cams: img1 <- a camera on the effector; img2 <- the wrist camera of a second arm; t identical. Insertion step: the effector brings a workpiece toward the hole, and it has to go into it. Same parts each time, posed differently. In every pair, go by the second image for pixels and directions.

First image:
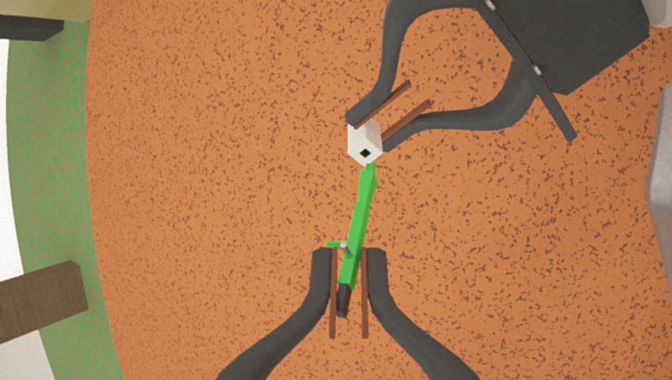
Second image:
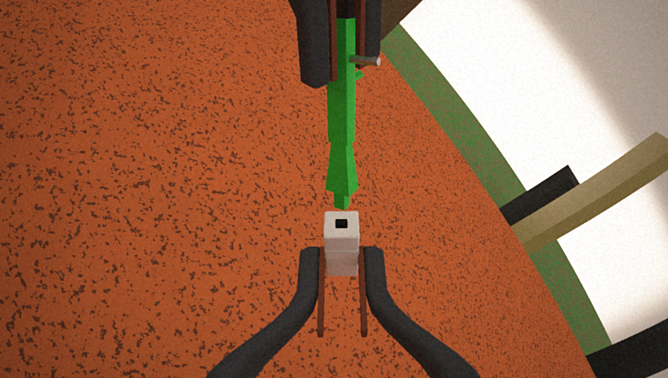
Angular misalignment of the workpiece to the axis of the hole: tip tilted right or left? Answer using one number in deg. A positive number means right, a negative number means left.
0
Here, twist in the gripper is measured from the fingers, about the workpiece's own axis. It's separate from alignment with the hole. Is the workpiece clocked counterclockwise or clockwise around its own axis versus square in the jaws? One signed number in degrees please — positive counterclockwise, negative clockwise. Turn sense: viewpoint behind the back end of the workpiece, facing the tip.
+15
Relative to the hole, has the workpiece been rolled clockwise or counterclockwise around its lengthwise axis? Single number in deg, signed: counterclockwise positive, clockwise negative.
-31
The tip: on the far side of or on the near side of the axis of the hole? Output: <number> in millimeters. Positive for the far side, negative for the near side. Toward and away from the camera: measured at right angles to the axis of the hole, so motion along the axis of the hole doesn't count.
-3.0
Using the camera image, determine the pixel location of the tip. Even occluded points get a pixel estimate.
[342, 206]
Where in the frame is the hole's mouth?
[341, 223]
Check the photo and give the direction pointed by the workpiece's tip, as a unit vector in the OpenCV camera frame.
[0.02, 0.87, 0.50]

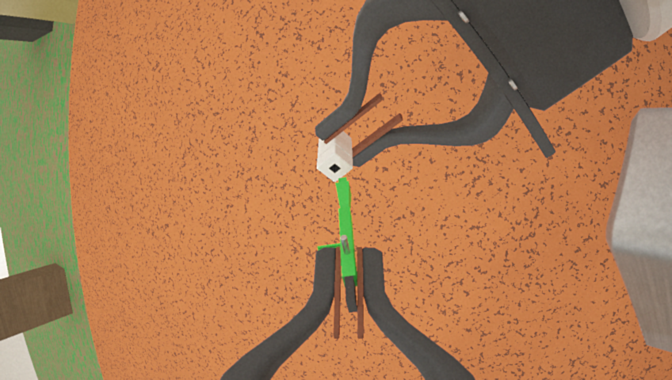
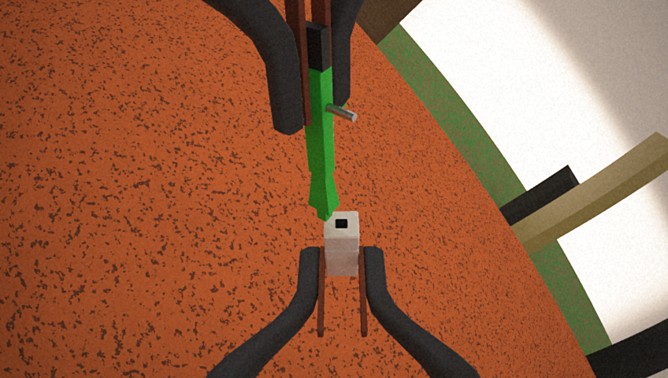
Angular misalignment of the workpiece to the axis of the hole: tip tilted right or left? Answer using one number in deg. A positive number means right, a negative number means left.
0
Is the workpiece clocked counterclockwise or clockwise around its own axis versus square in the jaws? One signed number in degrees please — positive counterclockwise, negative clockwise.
+9
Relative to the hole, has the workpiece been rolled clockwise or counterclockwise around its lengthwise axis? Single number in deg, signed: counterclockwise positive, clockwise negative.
-35
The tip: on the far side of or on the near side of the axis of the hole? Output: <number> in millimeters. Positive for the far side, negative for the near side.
+0.5
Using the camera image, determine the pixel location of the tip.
[324, 216]
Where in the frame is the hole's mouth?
[341, 223]
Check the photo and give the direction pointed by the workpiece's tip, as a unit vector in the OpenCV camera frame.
[0.02, 0.67, 0.74]

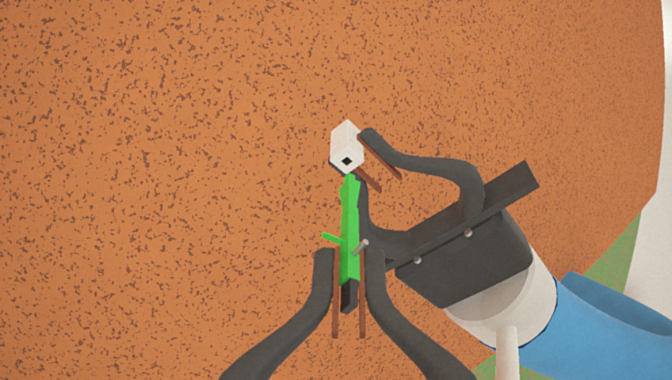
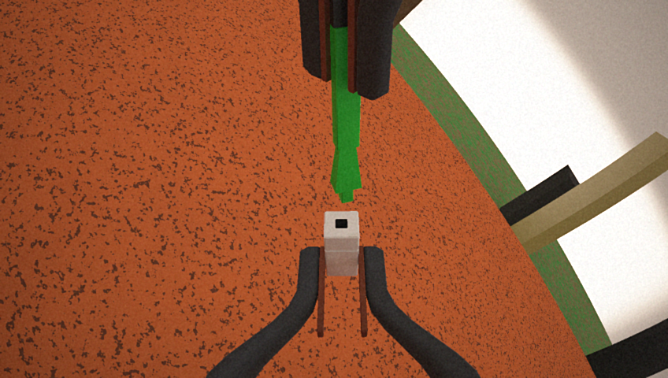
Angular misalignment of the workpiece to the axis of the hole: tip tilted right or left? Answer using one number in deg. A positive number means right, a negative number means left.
0
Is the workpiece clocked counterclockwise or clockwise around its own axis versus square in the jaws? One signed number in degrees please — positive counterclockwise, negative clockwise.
-31
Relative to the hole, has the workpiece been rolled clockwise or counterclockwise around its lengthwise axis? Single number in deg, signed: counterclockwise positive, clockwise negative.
+17
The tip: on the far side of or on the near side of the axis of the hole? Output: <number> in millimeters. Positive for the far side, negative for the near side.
0.0
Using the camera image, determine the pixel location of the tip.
[345, 198]
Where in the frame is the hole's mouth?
[341, 223]
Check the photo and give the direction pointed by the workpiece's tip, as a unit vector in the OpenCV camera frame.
[0.02, 0.72, 0.70]
